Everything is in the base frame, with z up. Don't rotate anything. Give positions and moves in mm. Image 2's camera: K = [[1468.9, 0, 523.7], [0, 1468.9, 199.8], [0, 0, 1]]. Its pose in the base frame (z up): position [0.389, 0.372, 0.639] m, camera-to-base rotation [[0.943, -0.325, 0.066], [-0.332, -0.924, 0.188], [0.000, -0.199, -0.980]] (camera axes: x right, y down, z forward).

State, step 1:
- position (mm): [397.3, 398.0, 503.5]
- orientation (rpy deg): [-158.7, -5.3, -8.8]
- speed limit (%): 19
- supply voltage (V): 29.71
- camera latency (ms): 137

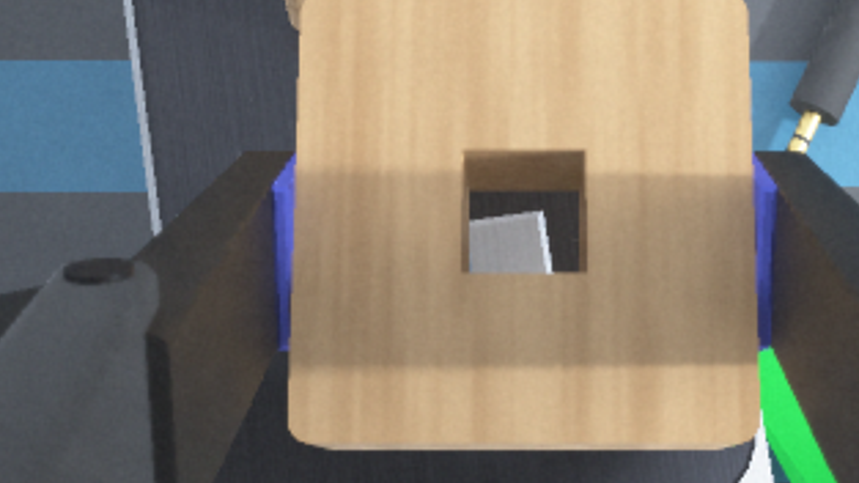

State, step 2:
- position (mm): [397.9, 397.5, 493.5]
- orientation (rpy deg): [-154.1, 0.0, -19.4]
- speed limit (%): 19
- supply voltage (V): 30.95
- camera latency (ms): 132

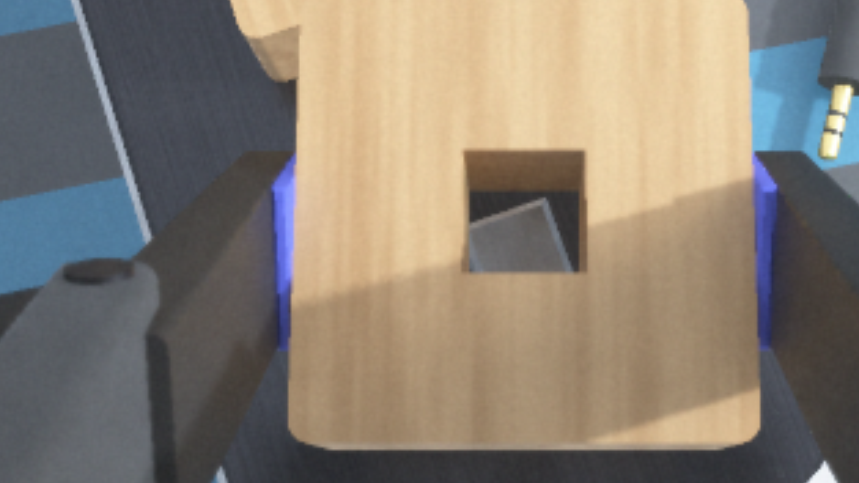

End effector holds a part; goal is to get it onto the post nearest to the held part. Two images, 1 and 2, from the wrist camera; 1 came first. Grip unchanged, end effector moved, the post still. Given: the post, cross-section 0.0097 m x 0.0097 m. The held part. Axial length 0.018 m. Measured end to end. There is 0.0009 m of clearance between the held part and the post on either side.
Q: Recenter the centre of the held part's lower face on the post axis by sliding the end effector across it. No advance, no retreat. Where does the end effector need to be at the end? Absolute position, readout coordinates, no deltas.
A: [397.1, 397.1, 493.5]
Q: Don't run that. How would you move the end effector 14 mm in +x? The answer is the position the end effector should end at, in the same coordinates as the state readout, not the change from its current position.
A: [411.9, 397.5, 493.5]
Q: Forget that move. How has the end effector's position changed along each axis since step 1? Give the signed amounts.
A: [0.6, -0.5, -10.0]
